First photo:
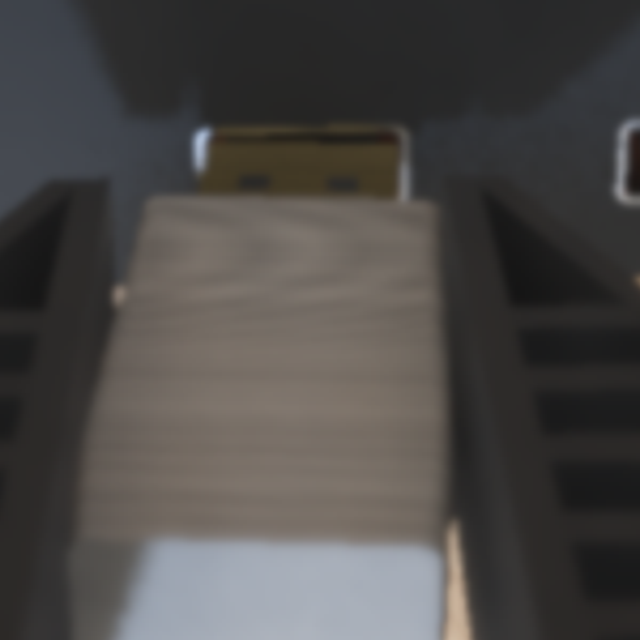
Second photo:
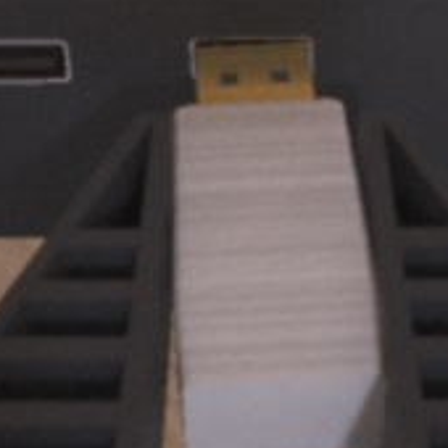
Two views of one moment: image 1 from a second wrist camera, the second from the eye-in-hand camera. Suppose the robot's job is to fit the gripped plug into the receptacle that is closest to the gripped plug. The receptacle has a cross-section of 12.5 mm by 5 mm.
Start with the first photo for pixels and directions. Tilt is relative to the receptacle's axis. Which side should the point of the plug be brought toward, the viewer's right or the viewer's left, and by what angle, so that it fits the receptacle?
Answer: The viewer's left, 4°
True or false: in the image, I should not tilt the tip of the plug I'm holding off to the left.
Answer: False
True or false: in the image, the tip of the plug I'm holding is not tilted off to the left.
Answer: True
